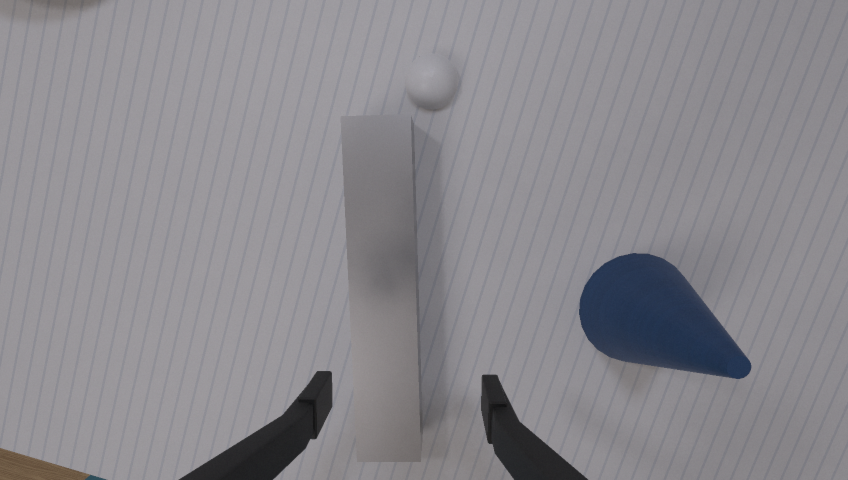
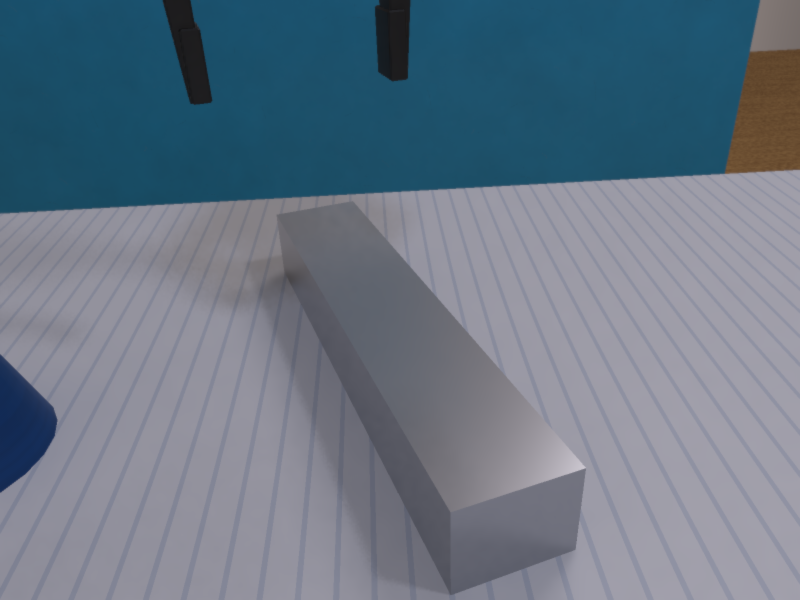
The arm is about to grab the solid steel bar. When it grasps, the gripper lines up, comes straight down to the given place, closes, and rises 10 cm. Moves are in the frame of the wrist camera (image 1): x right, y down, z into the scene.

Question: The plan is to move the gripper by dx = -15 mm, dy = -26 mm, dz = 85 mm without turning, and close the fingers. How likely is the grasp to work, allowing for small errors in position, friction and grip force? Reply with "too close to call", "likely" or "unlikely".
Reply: likely

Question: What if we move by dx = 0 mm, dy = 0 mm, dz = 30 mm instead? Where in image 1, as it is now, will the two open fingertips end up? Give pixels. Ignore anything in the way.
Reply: [347, 364] and [471, 366]

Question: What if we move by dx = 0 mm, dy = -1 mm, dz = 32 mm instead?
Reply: [348, 360] and [470, 362]

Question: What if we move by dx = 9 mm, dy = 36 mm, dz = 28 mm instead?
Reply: [368, 448] and [493, 451]

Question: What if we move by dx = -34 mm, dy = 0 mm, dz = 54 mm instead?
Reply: [287, 349] and [395, 351]

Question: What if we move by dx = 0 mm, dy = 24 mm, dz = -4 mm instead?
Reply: [329, 463] and [482, 468]
